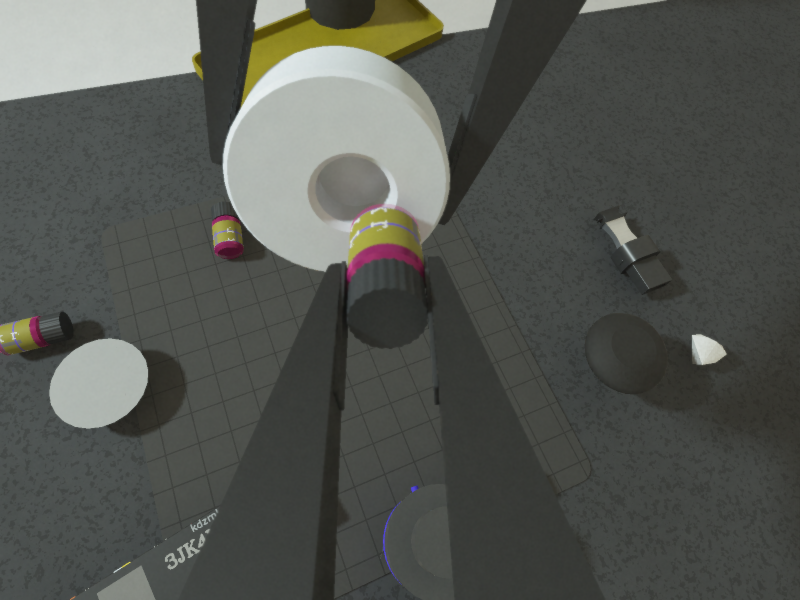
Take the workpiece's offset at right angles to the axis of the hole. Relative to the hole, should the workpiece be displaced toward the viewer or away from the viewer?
Toward the viewer

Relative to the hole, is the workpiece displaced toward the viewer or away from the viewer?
Away from the viewer

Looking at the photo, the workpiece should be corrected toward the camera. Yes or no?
Yes

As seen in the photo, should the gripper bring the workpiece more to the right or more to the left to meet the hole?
It should bring it more to the left.

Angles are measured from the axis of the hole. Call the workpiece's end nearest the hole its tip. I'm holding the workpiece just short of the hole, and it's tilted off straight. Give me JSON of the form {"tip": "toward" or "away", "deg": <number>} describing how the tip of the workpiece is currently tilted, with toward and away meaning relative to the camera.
{"tip": "away", "deg": 1.8}
